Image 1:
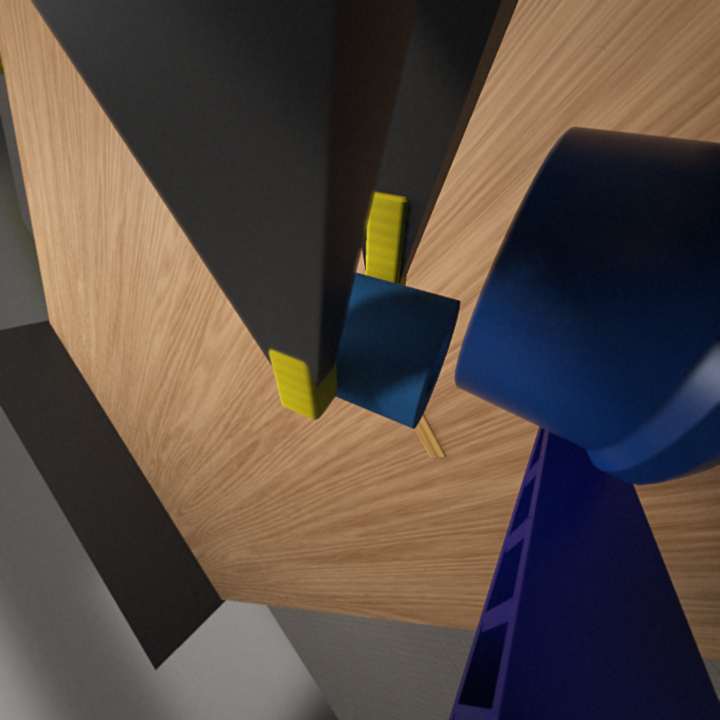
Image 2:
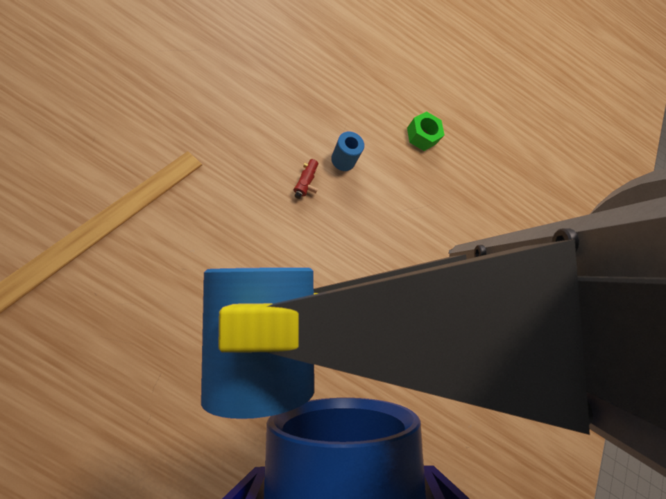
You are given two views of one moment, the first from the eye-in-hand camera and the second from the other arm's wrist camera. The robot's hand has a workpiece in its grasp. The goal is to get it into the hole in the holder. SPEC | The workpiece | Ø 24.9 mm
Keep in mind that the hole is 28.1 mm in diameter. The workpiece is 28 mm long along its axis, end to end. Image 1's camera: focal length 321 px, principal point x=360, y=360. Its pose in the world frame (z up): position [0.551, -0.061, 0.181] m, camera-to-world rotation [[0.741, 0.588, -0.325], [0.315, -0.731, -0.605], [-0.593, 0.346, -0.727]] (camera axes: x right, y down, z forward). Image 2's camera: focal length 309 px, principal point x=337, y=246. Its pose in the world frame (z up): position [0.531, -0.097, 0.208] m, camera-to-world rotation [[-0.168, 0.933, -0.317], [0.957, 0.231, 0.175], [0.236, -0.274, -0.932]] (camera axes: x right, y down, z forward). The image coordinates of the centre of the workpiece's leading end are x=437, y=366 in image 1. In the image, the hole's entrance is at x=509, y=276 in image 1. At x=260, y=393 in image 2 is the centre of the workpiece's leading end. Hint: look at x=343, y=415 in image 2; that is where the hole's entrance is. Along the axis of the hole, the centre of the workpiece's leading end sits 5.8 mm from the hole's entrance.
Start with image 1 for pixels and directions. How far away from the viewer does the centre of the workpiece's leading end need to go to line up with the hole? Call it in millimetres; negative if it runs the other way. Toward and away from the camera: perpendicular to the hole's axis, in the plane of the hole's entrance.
-8
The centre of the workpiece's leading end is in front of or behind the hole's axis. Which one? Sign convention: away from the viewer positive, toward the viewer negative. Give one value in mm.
+8
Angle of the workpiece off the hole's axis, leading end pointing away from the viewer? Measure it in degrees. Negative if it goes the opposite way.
+7
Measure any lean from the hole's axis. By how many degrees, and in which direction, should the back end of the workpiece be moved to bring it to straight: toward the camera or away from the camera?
7°, away from the camera
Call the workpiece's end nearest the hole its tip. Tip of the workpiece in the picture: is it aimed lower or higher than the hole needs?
higher
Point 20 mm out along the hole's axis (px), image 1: x=390, y=239
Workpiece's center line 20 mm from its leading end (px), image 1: x=342, y=333
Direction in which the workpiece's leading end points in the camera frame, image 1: [0.89, 0.33, -0.31]
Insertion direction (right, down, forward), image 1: [0.82, 0.41, -0.40]
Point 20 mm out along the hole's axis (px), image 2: x=342, y=327
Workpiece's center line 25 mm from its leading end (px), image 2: x=260, y=283
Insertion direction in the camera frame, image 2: [0.01, 0.97, -0.23]
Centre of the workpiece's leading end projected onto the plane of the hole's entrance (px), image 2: x=259, y=421
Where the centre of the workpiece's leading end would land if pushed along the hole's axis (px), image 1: x=467, y=379
